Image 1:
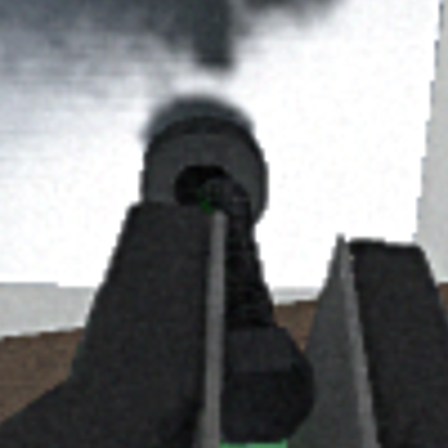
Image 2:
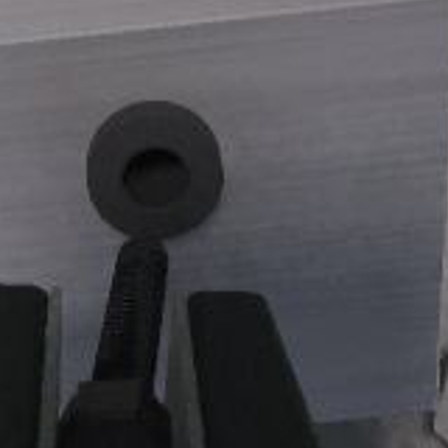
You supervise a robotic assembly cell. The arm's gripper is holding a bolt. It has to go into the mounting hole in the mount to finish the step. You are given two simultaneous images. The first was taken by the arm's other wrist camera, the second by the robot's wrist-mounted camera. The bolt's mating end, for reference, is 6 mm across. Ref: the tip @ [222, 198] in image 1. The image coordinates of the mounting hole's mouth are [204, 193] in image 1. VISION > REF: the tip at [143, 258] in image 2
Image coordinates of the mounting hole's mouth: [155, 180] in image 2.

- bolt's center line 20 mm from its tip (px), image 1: [241, 304]
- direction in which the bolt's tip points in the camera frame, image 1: [-0.16, -0.56, 0.81]
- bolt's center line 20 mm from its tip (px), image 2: [126, 358]
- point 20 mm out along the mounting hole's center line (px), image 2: [163, 265]
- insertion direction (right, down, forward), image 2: [-0.05, -0.55, 0.84]
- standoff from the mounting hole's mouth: 9.6 mm
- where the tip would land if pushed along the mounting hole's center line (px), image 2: [140, 218]
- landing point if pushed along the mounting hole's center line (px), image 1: [223, 158]
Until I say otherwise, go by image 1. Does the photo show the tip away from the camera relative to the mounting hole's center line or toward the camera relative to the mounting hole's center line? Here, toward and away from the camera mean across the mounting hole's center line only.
toward
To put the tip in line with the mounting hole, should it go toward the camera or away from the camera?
away
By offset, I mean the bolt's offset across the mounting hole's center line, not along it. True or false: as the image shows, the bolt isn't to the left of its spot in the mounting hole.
True
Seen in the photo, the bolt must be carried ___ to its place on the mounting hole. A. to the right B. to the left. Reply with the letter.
B
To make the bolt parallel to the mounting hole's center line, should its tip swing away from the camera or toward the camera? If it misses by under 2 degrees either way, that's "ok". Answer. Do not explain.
ok
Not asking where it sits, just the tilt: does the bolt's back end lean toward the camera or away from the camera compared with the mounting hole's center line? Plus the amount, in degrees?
1 degree away
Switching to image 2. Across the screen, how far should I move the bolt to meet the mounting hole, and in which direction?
2.1 mm to the right
